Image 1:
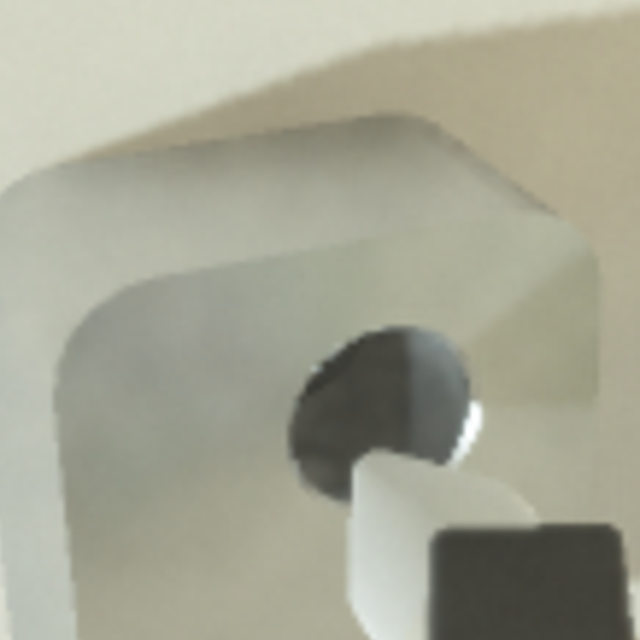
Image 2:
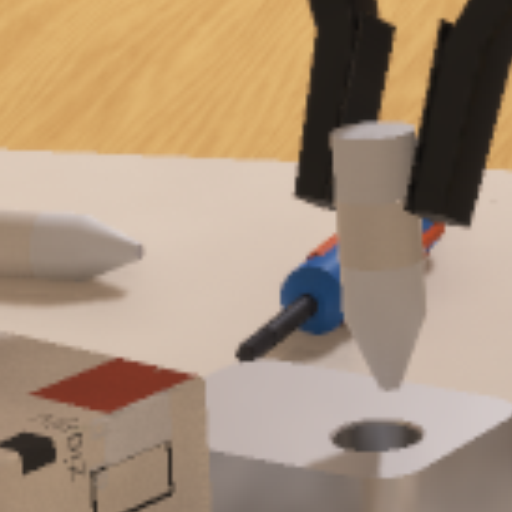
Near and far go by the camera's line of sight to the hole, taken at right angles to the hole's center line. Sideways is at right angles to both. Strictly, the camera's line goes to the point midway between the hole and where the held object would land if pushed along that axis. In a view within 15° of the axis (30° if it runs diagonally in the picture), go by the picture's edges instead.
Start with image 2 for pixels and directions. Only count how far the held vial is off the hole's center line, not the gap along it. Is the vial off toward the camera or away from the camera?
away from the camera

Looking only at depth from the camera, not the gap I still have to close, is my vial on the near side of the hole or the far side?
It's on the far side.

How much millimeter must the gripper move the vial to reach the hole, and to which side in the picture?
2 mm to the left

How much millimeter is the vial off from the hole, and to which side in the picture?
2 mm to the right

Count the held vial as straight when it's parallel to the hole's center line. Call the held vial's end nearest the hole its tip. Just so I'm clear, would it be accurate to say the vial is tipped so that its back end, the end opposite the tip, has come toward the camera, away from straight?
No

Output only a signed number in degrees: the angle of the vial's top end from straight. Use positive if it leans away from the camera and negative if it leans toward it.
4

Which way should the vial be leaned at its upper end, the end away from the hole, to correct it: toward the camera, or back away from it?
Toward the camera

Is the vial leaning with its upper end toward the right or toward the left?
Its upper end is leaning toward the left.
